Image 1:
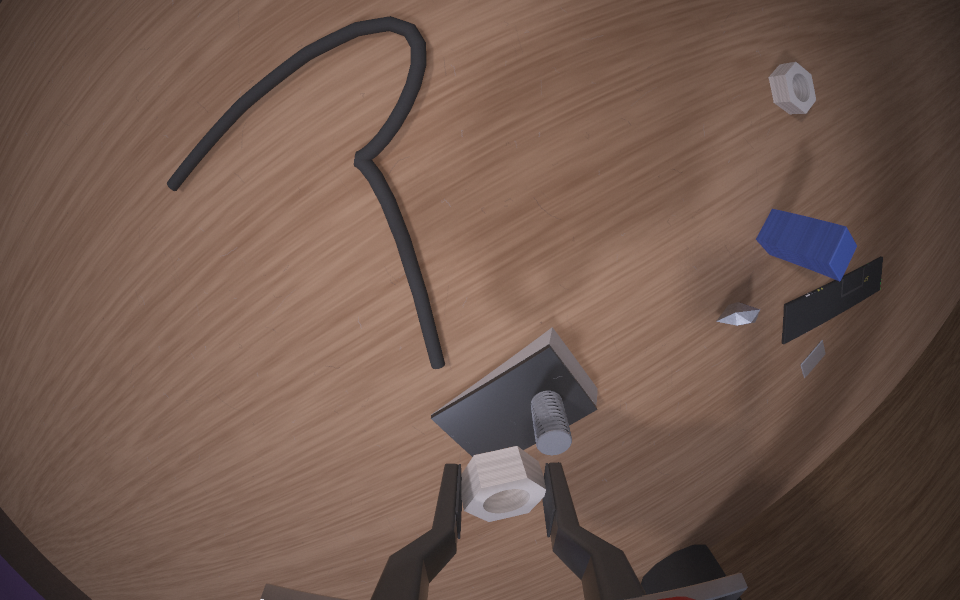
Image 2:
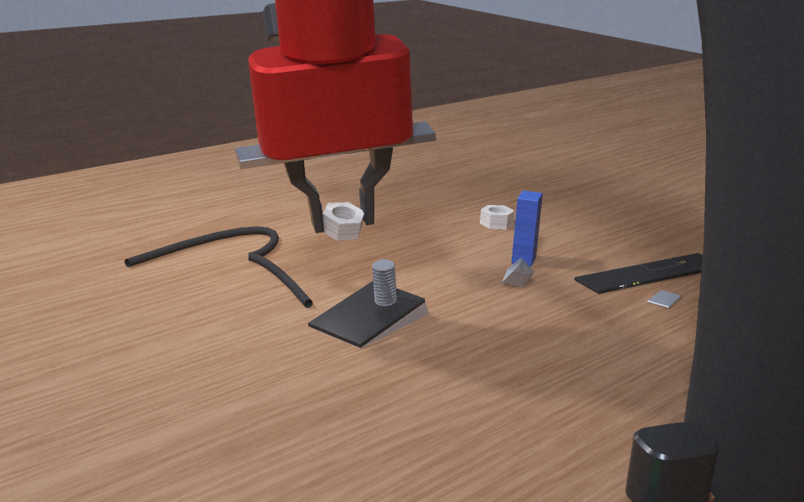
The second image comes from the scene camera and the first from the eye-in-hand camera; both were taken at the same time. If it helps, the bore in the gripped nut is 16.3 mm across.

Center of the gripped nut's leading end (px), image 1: x=498, y=470
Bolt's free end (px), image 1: x=554, y=443
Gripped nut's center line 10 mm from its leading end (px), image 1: x=504, y=493
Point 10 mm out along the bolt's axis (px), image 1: x=557, y=460
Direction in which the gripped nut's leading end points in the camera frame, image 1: [-0.19, -0.53, 0.82]
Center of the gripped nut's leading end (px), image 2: x=341, y=229
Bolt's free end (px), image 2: x=383, y=264
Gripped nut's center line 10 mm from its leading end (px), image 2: x=343, y=217
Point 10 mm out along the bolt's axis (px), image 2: x=382, y=251
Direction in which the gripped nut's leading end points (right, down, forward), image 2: [-0.17, 0.82, 0.54]
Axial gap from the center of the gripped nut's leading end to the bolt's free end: 25.5 mm
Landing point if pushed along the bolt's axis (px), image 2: x=343, y=262
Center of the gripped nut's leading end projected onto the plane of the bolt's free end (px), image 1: x=496, y=424
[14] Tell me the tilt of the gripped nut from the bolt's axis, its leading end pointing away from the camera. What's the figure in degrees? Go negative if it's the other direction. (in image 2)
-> +6
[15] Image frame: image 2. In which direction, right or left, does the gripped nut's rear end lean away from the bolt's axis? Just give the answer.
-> Right
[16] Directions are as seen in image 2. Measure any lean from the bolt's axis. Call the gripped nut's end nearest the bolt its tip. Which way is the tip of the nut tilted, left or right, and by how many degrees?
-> Left, 12 degrees
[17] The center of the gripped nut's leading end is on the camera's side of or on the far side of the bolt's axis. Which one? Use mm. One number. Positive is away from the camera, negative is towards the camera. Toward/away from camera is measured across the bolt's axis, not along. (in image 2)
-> +7.0
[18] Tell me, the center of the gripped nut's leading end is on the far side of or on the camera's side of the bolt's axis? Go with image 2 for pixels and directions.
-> Far side
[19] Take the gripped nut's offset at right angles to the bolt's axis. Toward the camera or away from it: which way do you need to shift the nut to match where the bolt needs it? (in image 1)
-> Away
